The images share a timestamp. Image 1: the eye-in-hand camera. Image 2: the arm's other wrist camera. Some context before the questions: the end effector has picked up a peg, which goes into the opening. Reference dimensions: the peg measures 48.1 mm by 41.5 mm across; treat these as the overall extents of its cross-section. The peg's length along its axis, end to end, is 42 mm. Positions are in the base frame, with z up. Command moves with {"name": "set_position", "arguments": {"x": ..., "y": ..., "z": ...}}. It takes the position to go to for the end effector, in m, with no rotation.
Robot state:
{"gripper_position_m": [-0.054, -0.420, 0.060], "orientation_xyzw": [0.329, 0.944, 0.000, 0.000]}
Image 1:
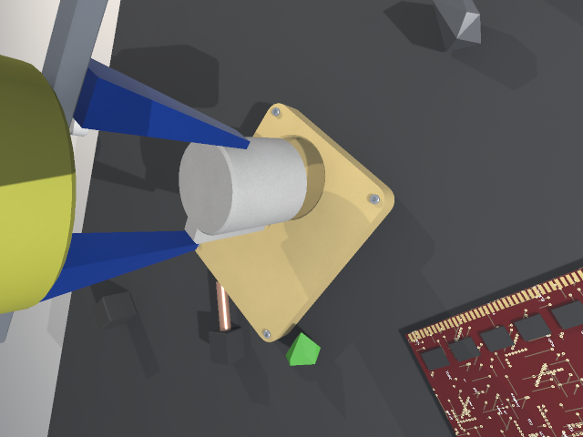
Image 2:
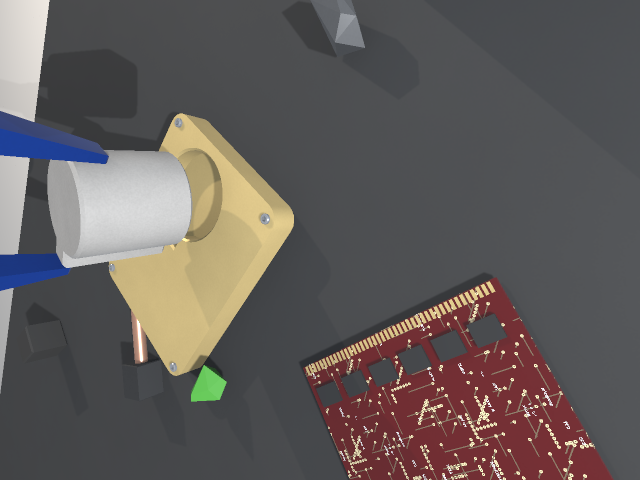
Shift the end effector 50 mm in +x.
{"name": "set_position", "arguments": {"x": -0.004, "y": -0.420, "z": 0.060}}
